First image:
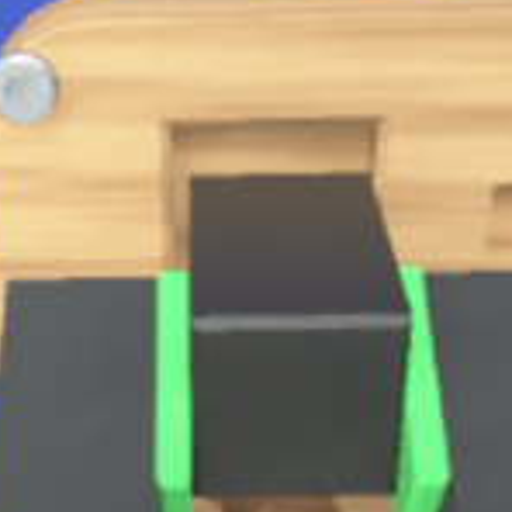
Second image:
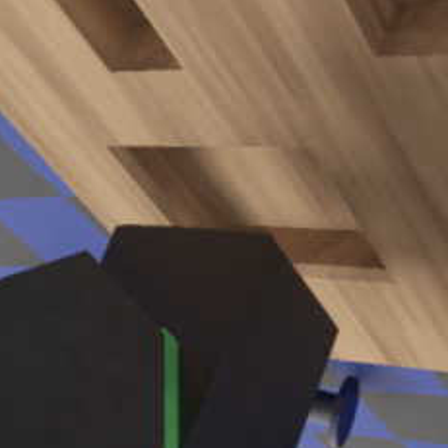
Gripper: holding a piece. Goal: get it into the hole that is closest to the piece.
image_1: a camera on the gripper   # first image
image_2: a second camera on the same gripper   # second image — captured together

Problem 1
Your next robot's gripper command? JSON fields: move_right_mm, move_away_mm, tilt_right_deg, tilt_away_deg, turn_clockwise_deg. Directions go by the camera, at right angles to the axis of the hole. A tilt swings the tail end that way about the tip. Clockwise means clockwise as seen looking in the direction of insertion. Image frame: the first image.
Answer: {"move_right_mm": 0.0, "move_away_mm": 0.0, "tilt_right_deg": 0, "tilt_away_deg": 0, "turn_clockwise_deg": 0}
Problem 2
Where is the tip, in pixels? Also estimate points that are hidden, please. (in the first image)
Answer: (275, 252)
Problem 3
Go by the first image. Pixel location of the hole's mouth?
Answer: (272, 224)
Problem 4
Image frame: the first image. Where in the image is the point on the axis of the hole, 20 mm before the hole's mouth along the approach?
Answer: (285, 328)
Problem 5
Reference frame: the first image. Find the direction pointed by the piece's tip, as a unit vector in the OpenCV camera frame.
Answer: [0.03, -0.55, 0.83]
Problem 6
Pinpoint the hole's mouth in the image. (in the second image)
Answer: (253, 216)
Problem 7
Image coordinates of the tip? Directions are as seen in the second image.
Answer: (231, 272)
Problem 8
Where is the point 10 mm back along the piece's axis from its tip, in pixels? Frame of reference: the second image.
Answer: (192, 371)
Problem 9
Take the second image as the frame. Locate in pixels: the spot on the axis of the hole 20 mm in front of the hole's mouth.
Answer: (175, 413)
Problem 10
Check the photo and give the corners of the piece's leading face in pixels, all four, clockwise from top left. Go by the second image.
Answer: (127, 223), (268, 230), (332, 319), (200, 307)
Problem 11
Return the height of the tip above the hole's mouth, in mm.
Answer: 5.9 mm
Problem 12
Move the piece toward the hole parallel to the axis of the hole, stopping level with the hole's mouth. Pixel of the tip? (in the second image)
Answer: (253, 216)
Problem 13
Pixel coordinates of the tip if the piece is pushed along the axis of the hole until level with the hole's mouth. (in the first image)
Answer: (272, 224)
